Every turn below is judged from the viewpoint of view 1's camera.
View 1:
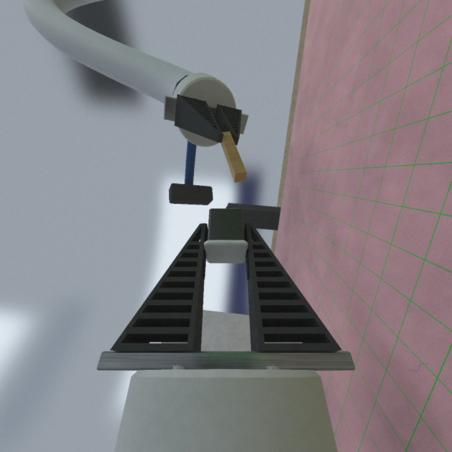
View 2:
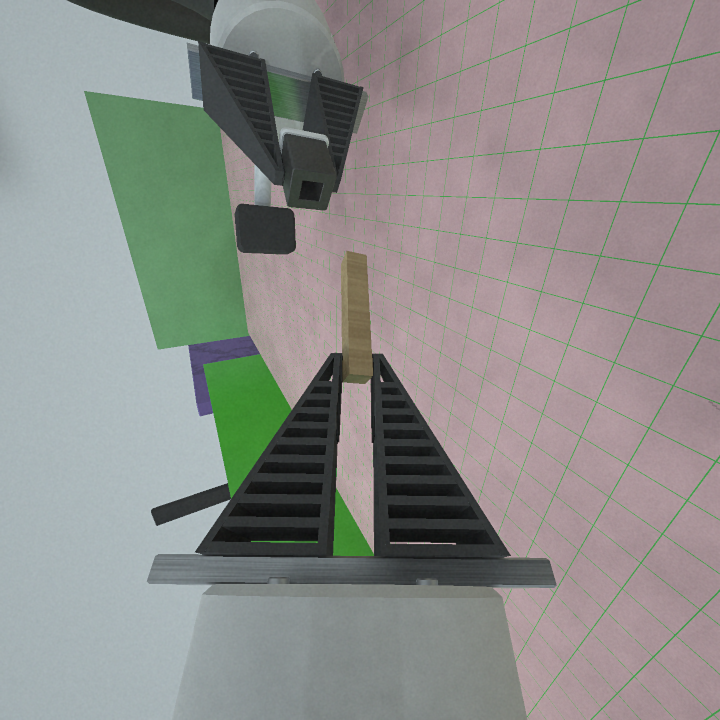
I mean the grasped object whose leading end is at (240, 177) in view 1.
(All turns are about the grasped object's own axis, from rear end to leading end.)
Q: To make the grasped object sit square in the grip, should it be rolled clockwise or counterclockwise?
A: clockwise
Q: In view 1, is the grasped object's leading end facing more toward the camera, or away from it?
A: toward
